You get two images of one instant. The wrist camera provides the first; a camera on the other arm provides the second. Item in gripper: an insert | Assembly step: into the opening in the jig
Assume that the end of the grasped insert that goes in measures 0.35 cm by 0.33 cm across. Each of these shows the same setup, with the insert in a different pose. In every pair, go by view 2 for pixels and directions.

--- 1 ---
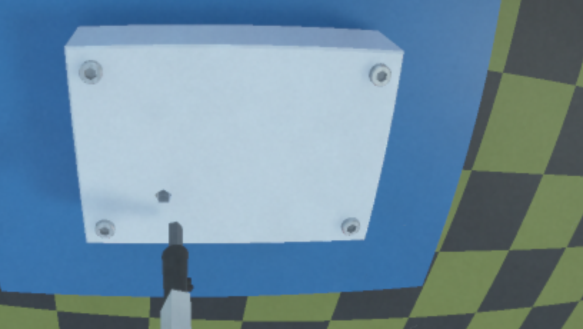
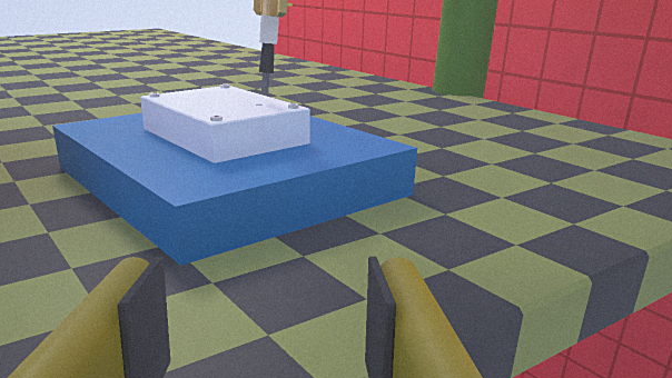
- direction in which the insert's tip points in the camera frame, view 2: [-0.09, 0.93, 0.37]

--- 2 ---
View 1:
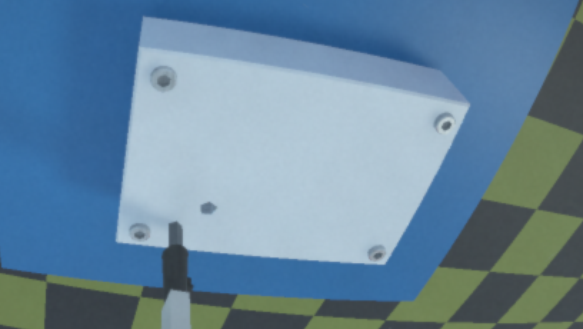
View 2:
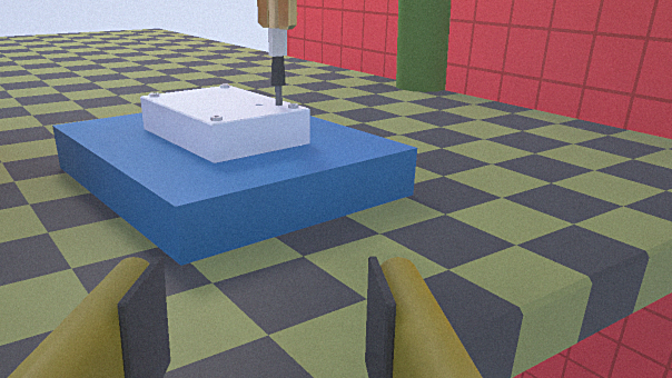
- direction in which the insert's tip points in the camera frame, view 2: [0.00, 0.90, 0.44]

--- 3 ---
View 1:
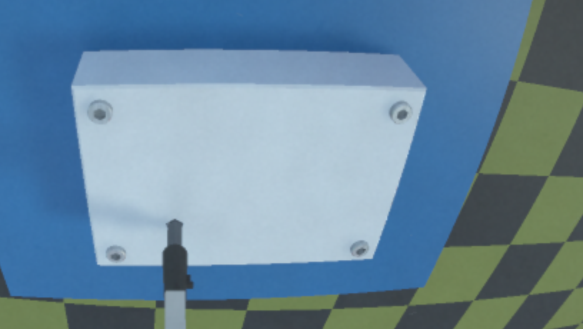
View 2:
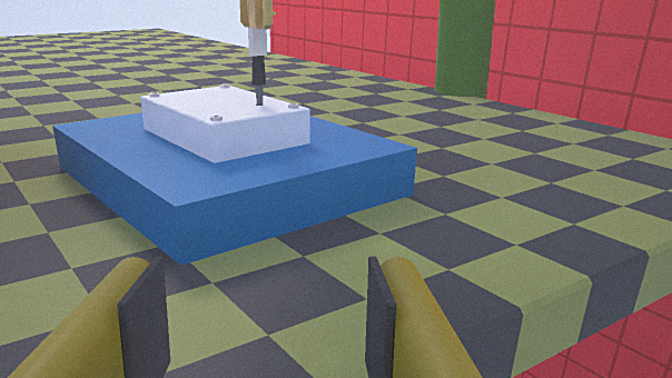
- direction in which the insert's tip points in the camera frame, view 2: [0.00, 0.90, 0.44]

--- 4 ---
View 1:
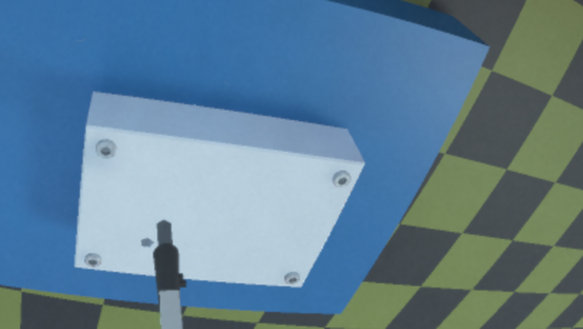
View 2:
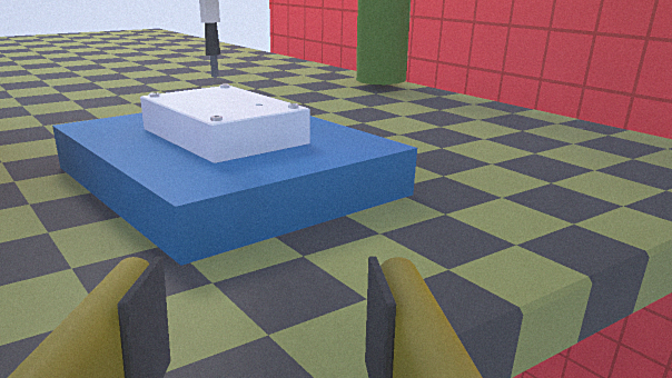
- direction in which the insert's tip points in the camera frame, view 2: [0.02, 0.91, 0.41]

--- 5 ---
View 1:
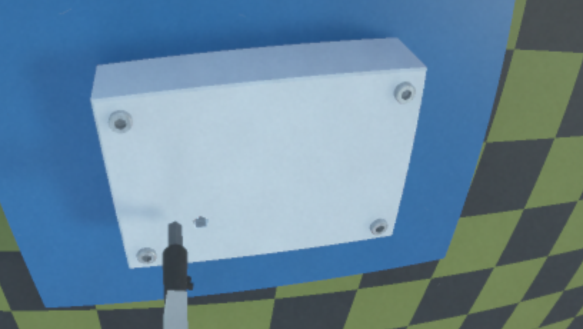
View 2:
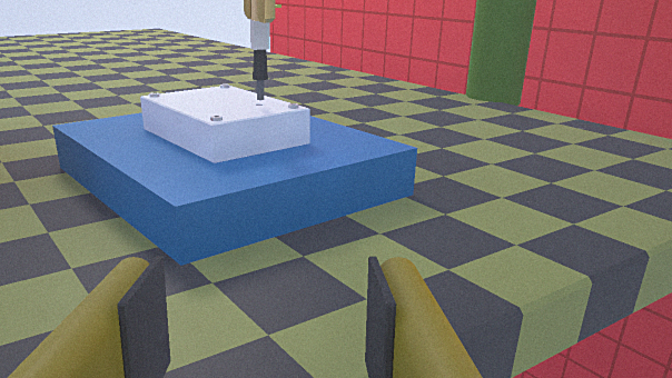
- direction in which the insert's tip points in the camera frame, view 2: [-0.03, 0.88, 0.47]

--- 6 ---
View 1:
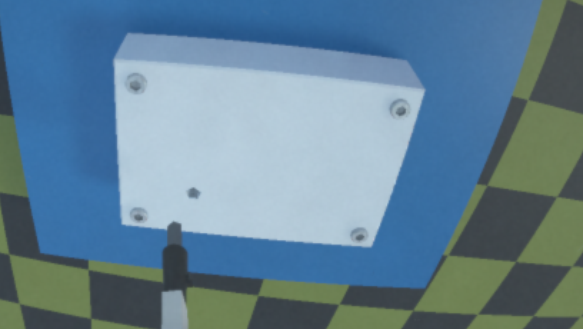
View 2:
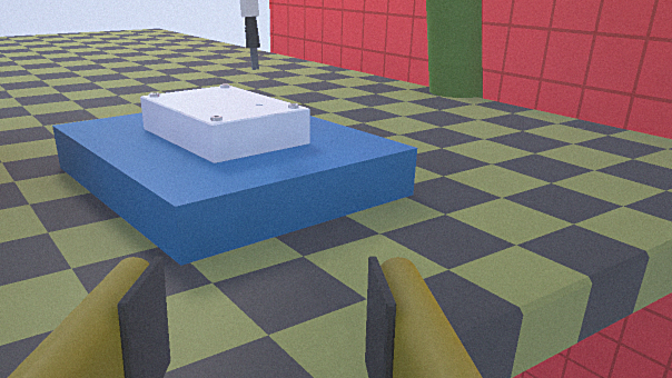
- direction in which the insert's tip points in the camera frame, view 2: [0.07, 0.94, 0.34]
